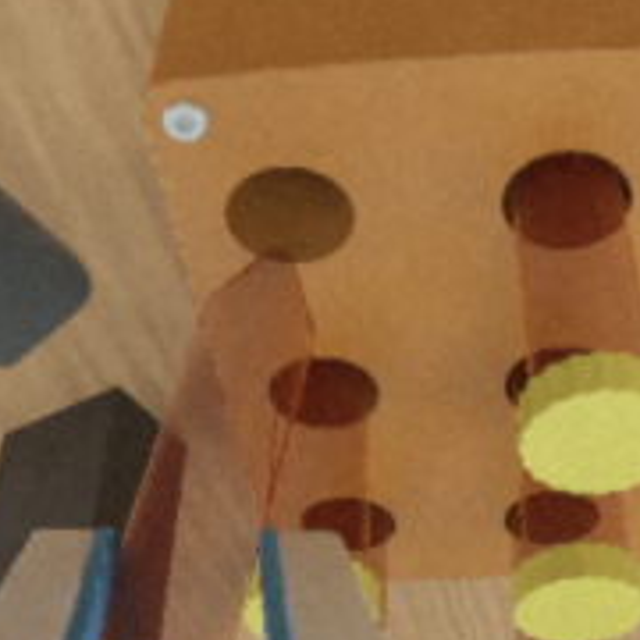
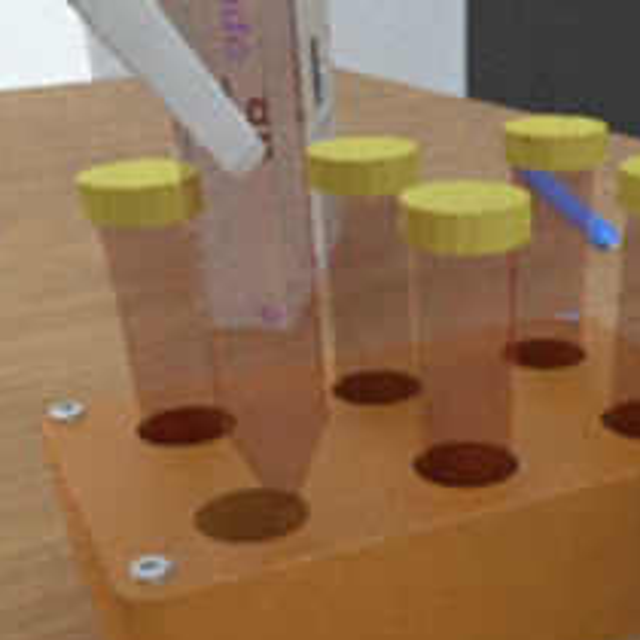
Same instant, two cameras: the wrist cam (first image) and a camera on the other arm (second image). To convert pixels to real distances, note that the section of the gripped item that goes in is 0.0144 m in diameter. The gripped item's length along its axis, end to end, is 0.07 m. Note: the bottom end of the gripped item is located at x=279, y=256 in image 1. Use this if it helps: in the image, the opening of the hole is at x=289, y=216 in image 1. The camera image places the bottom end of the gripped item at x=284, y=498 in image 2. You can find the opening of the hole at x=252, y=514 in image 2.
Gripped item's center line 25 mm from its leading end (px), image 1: x=236, y=397
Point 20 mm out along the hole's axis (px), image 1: x=280, y=328
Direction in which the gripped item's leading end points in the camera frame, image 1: [0.22, -0.78, 0.59]
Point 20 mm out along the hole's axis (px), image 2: x=231, y=383
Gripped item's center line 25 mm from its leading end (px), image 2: x=264, y=337
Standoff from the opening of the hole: 2.4 mm
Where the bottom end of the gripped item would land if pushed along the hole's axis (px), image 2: x=286, y=513
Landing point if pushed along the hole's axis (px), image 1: x=280, y=244
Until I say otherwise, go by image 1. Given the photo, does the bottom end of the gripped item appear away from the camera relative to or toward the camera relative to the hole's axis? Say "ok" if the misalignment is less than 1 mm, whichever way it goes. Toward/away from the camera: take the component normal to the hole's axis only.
Away
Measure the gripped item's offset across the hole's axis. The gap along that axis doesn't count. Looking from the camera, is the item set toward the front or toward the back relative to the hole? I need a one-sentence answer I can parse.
It is set toward the back.
